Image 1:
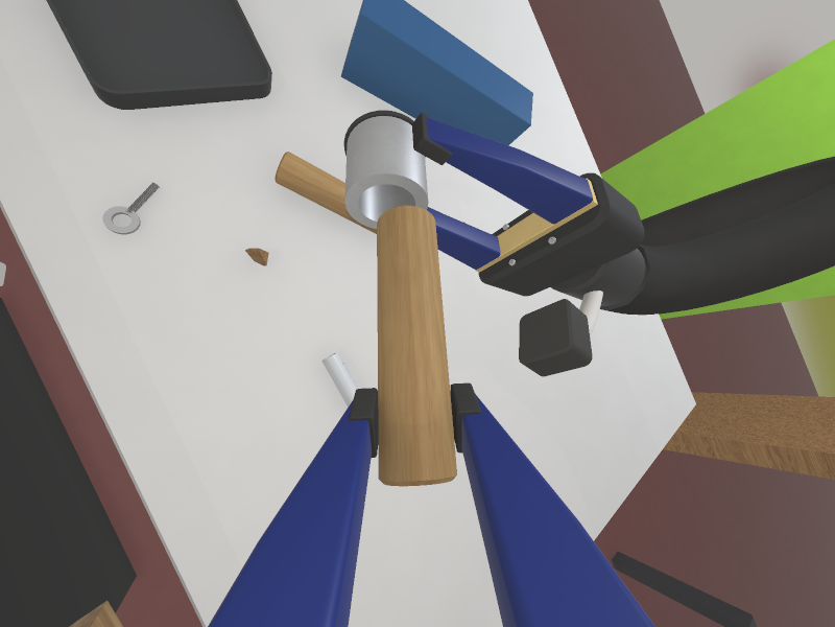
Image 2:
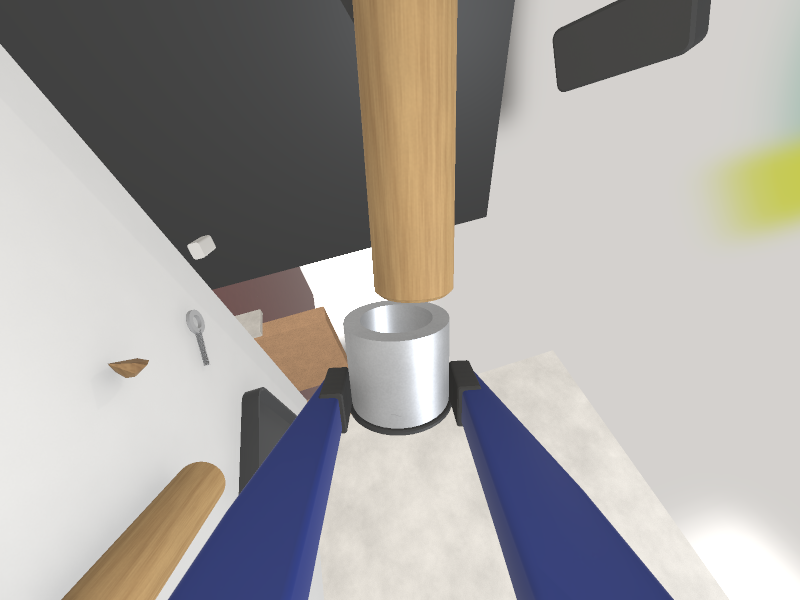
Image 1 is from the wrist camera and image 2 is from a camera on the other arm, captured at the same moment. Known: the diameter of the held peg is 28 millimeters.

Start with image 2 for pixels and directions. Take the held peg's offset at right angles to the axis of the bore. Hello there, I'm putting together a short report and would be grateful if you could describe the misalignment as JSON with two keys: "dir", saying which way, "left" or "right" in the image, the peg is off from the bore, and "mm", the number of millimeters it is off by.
{"dir": "right", "mm": 7}
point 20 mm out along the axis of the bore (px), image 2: (393, 267)
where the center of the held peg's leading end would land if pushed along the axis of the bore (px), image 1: (405, 202)
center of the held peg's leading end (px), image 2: (413, 291)
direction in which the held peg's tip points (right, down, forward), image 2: [0.04, 0.94, 0.34]
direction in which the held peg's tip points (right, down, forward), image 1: [-0.05, -0.93, 0.36]
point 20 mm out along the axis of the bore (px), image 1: (387, 239)
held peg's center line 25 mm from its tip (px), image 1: (408, 268)
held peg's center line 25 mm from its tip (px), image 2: (411, 219)
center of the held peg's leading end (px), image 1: (406, 222)
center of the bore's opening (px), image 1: (387, 205)
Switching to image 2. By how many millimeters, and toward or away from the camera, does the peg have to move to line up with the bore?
6 mm away from the camera.
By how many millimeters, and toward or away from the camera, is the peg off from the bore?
6 mm toward the camera.
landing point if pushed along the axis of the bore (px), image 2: (414, 322)
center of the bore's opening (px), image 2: (396, 317)
